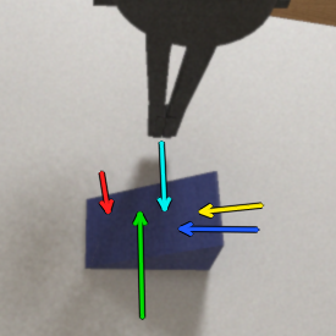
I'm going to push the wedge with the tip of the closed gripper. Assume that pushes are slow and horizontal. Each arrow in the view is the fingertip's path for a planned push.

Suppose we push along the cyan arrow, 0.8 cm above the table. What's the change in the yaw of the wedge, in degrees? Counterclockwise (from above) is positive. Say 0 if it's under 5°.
0
